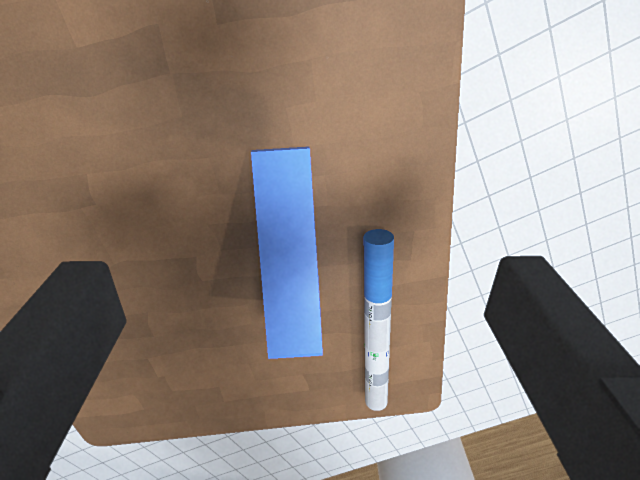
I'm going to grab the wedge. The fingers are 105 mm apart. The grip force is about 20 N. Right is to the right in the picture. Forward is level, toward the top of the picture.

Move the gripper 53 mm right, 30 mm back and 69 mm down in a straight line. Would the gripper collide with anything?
No.
